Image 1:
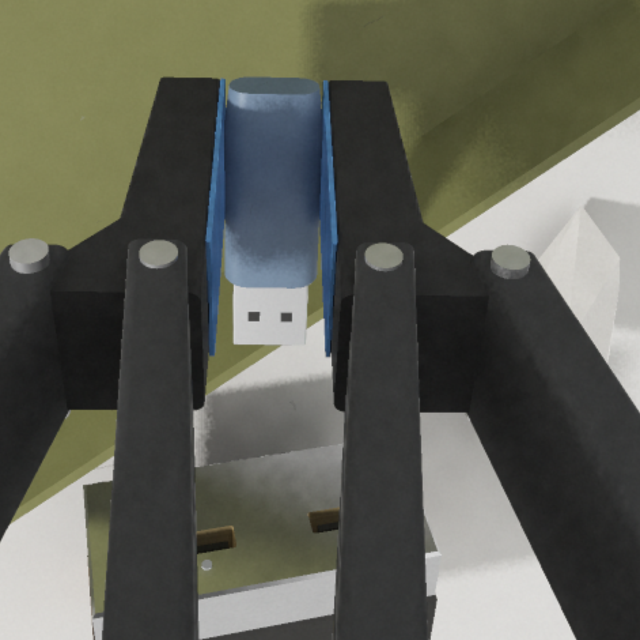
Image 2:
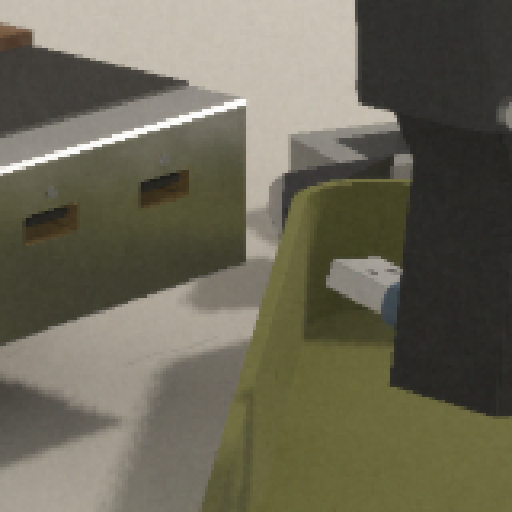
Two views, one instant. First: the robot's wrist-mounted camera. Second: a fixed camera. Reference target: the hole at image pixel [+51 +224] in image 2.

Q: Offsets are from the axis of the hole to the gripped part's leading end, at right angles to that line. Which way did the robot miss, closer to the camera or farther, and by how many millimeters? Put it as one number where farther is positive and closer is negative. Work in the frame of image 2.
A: +14 mm
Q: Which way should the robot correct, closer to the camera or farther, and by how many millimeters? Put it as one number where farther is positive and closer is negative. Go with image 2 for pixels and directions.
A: -14 mm
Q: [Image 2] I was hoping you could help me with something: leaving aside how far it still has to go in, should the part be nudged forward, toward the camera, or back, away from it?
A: forward
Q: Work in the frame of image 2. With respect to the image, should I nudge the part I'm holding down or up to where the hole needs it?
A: down
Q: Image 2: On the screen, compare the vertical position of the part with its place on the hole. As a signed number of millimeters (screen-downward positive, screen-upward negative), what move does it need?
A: +6 mm
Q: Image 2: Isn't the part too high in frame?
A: Yes
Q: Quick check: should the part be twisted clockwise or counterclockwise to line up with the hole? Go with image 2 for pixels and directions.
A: counterclockwise
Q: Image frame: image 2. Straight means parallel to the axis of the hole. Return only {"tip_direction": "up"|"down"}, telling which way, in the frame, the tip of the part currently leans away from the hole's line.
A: {"tip_direction": "up"}
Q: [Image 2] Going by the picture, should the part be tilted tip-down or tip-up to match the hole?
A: tip-down
